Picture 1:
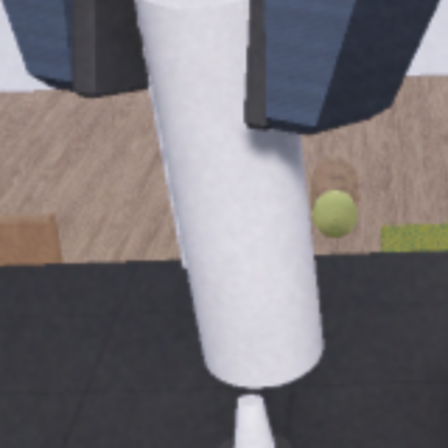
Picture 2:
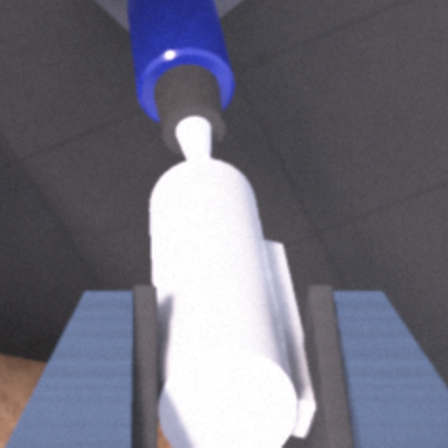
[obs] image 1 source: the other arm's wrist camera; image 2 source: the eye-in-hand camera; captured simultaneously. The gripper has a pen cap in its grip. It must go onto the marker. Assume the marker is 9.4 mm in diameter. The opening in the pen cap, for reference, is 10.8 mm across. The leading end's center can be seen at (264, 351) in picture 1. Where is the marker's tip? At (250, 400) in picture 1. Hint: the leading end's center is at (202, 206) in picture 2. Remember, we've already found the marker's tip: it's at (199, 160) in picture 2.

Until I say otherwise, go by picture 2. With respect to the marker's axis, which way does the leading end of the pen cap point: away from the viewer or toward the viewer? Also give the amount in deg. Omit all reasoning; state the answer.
13.5° away
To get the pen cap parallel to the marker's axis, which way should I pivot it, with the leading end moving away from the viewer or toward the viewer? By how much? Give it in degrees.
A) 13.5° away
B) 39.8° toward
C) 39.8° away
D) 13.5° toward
D
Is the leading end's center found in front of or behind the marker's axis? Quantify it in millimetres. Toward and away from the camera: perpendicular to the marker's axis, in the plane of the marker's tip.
4.1 mm behind
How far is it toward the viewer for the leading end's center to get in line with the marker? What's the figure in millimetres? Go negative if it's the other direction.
+4.1
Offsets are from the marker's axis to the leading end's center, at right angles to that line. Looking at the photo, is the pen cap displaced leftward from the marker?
Yes
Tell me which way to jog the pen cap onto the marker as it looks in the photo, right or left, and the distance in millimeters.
Right, 0.6 millimeters
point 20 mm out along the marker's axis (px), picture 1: (234, 223)
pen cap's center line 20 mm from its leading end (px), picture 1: (239, 189)
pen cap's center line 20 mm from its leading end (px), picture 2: (213, 291)
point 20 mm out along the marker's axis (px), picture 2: (219, 270)
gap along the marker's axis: 4.2 mm
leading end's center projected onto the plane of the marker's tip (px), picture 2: (198, 184)
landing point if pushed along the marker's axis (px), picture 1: (266, 386)
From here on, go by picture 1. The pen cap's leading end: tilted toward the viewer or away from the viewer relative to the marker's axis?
away
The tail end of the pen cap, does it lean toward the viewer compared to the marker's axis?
yes
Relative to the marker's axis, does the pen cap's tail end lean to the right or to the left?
left
